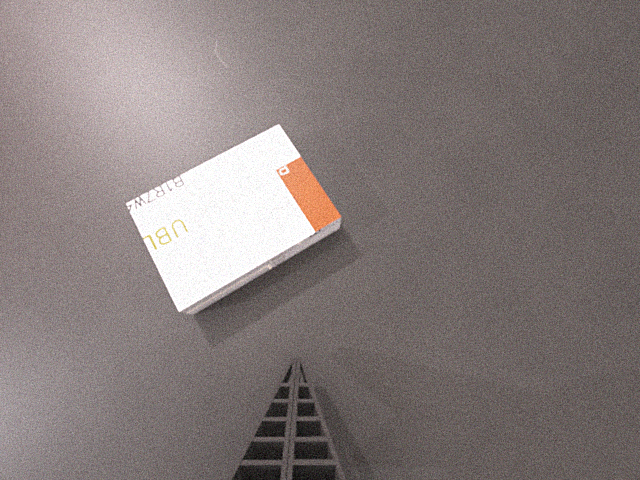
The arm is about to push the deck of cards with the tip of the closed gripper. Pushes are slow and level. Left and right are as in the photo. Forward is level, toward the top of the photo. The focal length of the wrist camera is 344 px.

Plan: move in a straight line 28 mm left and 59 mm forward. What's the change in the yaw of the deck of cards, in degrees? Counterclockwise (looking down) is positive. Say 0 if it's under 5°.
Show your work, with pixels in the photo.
The push goes from (296, 361) to (241, 230).
In the photo, it goes mostly up.
The center of mass is at (237, 216).
The push's line passes through the center of mass.
Pushing up, through the center of mass, slides it with almost no turn.
Answer: 0
